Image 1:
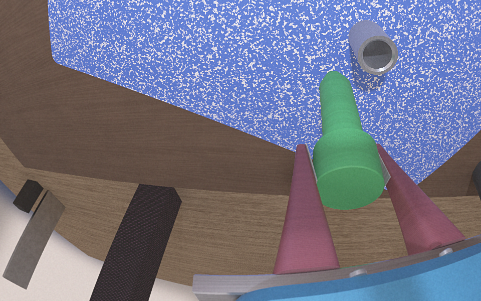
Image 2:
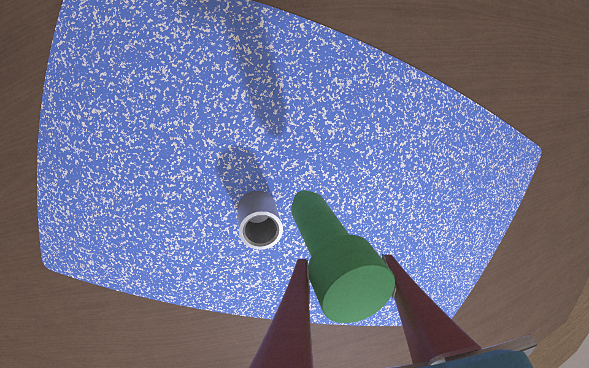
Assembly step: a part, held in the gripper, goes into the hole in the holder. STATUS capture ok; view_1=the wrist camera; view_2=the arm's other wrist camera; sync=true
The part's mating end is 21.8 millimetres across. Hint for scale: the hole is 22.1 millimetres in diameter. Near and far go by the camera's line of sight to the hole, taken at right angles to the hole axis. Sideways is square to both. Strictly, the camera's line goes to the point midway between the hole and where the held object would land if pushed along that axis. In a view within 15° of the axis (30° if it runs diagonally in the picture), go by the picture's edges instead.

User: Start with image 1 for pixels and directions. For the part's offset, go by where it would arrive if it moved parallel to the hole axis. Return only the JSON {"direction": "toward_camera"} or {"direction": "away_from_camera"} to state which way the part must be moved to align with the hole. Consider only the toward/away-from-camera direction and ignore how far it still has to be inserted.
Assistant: {"direction": "toward_camera"}
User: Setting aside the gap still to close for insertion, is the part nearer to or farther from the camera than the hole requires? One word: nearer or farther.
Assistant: farther
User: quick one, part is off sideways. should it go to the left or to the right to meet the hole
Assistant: to the right
